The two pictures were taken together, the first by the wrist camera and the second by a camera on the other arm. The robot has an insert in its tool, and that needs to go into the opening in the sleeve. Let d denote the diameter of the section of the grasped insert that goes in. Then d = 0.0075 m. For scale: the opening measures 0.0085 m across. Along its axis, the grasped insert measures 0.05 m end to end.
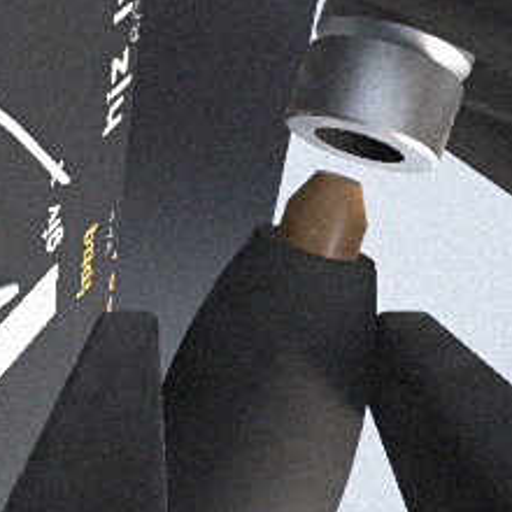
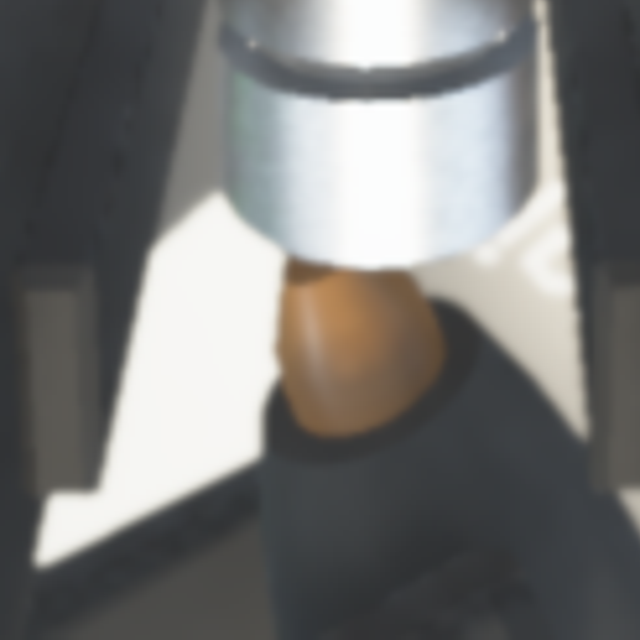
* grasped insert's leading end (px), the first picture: (339, 177)
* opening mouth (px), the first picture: (359, 145)
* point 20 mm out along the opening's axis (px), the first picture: (287, 354)
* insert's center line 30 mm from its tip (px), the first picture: (237, 478)
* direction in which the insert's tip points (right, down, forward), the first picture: [0.28, -0.93, -0.24]
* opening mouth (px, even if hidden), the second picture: (382, 180)
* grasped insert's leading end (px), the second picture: (320, 255)
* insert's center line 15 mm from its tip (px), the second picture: (433, 530)
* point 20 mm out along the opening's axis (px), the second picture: (388, 581)
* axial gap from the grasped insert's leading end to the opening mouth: 3.9 mm
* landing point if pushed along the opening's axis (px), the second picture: (318, 175)
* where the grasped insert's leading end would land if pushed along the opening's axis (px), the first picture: (353, 135)
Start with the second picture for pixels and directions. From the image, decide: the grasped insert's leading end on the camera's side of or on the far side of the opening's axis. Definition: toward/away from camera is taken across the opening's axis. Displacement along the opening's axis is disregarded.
far side
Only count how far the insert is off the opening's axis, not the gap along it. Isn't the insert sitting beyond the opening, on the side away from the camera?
Yes
